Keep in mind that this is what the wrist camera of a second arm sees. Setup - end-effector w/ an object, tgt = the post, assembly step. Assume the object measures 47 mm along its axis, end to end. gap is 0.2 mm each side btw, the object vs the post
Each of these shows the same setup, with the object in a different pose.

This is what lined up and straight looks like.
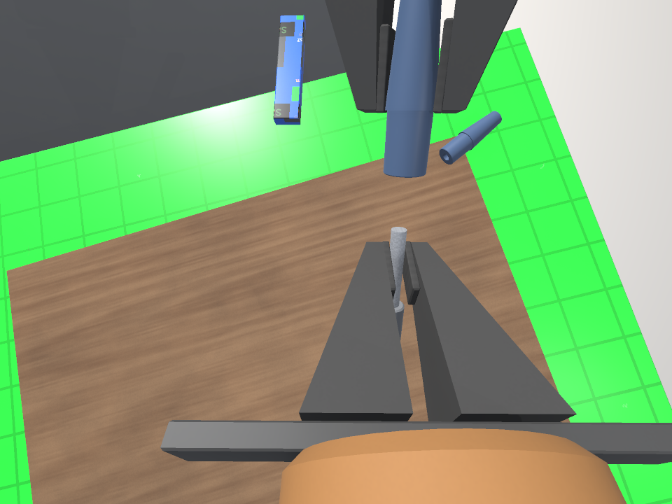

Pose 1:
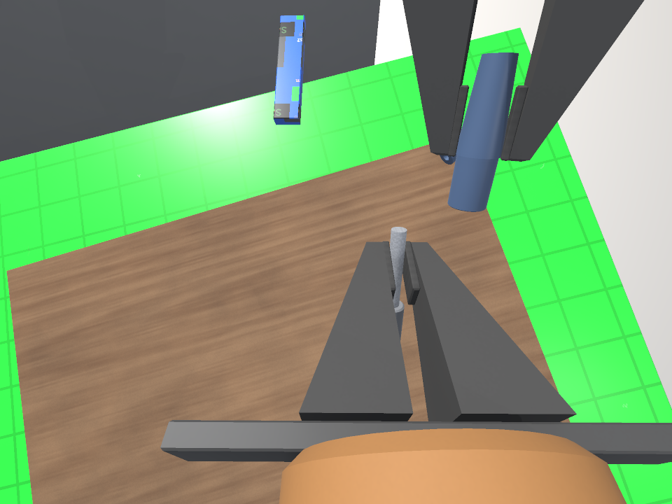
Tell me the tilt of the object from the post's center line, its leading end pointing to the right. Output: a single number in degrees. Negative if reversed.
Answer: -1
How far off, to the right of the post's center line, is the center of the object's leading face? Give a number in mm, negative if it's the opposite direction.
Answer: 21.6
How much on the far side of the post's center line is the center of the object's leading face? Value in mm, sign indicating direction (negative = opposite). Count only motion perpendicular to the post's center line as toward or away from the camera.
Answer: 17.8
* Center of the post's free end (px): [399, 229]

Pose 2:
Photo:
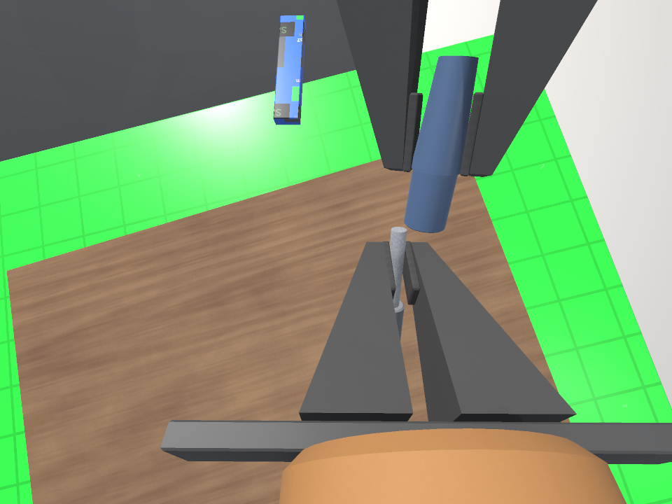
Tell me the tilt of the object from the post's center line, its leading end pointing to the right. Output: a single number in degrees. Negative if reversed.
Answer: -4
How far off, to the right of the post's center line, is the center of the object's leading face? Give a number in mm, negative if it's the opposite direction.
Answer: 8.0
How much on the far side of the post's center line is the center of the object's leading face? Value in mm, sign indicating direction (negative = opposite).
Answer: -1.6
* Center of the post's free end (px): [399, 229]

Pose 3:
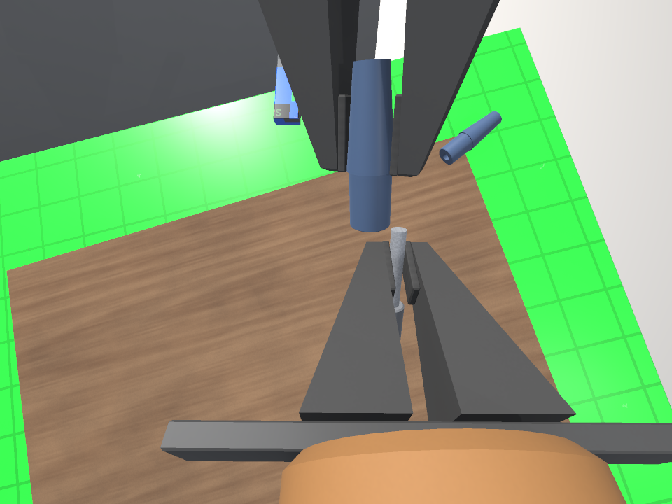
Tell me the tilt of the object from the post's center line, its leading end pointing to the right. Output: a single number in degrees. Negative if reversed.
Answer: 2
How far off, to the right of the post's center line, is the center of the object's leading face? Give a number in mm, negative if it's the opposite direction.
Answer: -9.9
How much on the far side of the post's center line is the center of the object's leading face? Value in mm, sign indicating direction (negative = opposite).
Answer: -3.3
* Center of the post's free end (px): [399, 229]

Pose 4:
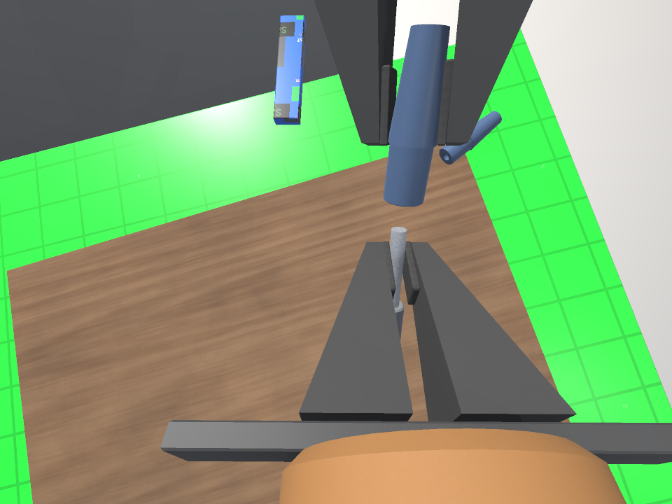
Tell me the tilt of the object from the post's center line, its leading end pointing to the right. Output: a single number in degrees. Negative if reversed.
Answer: -3
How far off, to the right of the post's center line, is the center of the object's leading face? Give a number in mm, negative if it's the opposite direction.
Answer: 0.4
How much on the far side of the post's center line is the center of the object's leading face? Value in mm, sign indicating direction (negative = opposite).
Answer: 1.3
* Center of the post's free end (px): [399, 229]

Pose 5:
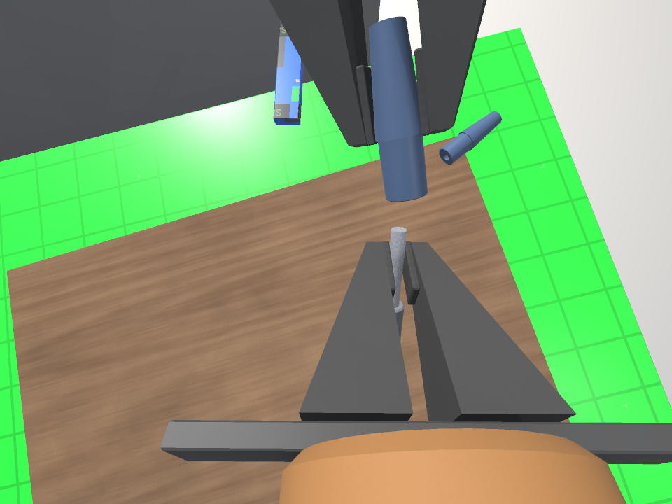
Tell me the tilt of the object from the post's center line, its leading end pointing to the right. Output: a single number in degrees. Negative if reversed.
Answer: 12
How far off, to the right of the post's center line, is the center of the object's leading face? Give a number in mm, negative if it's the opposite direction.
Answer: 1.3
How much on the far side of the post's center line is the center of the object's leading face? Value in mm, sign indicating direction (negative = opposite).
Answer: -1.5
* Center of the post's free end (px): [399, 229]

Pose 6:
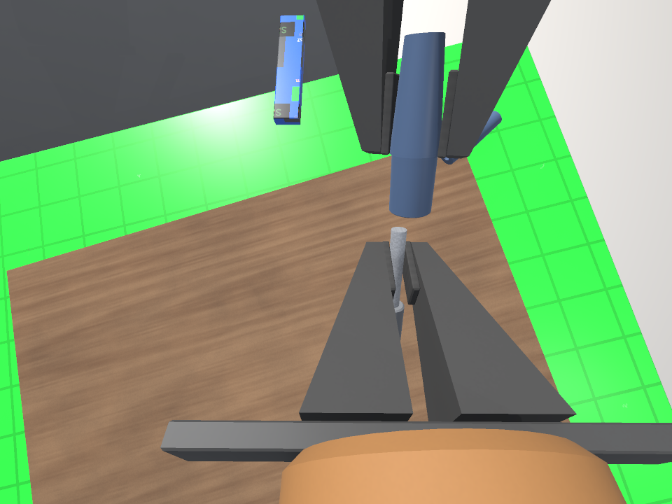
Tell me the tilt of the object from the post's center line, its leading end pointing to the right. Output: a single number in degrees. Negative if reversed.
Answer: 1
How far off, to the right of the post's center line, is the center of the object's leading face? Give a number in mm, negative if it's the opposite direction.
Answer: 2.8
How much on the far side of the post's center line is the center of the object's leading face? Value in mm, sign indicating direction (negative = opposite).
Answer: -2.3
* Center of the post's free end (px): [399, 229]

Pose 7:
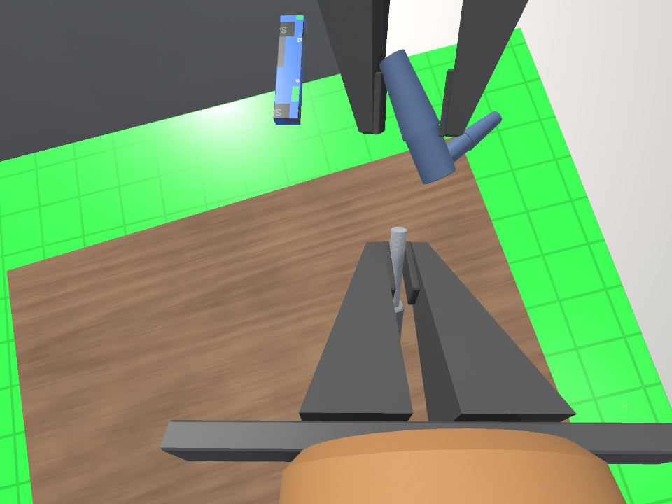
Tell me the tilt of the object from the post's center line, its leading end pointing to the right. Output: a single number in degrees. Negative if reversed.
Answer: 28
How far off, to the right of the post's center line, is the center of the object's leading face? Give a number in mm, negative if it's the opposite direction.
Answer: 12.0
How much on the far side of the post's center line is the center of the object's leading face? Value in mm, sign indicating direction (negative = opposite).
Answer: 27.5
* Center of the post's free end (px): [399, 229]
